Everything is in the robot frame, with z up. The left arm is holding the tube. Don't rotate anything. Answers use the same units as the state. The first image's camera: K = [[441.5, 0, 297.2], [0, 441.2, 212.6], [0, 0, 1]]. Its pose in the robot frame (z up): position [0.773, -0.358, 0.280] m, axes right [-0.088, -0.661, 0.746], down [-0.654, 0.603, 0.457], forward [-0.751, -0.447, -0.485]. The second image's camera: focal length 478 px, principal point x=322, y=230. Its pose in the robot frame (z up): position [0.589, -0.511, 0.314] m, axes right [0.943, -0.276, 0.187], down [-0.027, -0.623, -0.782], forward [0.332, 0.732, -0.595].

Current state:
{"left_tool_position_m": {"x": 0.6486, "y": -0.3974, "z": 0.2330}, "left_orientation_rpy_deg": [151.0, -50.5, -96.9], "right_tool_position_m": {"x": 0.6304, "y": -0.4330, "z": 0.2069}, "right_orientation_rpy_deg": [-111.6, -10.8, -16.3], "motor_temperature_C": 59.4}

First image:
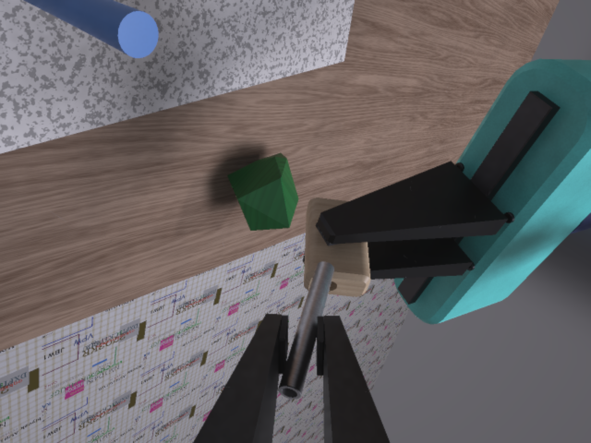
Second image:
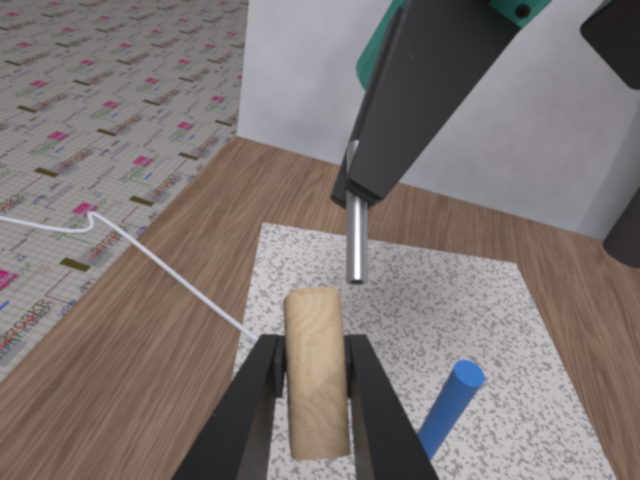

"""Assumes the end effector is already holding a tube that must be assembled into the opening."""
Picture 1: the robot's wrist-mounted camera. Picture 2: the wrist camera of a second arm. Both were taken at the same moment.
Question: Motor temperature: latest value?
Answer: 59.4 C

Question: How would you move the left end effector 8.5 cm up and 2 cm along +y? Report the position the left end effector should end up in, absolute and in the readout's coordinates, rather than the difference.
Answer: {"x": 0.6486, "y": -0.3774, "z": 0.3180}
